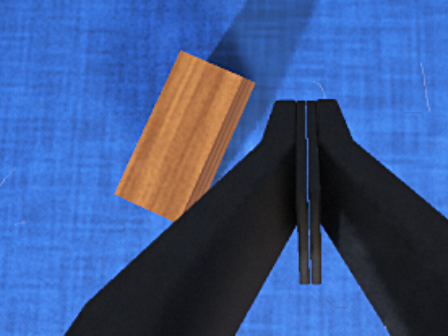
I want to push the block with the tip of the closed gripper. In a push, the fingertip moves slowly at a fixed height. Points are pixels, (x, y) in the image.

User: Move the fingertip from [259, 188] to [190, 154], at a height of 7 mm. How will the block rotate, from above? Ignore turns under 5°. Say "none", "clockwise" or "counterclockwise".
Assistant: clockwise
